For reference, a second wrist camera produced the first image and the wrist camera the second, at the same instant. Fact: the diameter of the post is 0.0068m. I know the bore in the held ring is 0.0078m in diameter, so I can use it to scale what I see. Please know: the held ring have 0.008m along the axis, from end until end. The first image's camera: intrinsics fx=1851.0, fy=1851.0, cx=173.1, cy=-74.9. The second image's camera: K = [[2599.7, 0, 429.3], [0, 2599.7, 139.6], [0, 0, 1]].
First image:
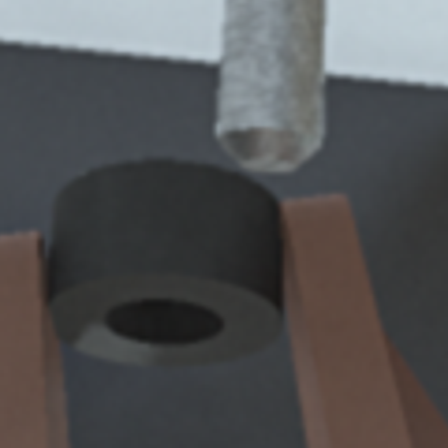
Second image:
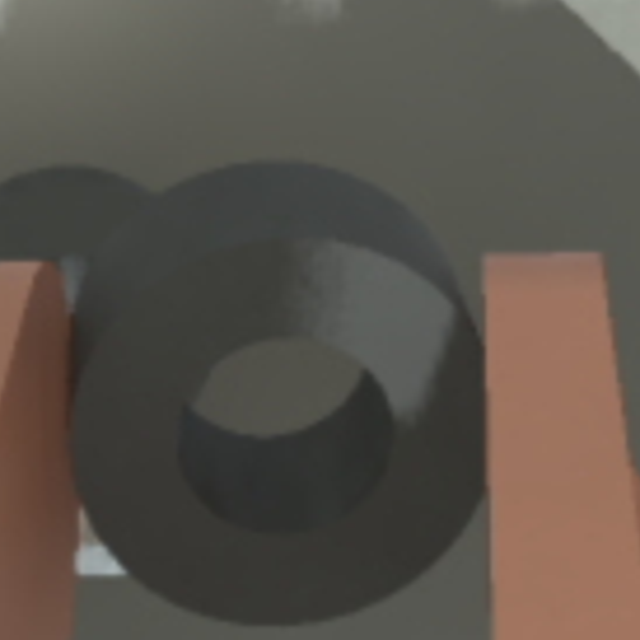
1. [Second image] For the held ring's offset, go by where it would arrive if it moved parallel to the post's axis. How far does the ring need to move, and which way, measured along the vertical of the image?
6.5 mm toward the bottom
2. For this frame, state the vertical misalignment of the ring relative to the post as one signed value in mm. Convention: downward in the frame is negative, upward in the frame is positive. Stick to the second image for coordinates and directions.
+6.5 mm
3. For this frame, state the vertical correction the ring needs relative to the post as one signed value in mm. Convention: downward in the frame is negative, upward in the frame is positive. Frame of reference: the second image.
-6.5 mm
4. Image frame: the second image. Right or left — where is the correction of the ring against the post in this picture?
Left
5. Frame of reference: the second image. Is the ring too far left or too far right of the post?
right
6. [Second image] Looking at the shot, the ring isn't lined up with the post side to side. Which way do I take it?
Left
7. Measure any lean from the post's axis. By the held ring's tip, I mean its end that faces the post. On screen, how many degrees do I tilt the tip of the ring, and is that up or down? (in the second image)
13°, down
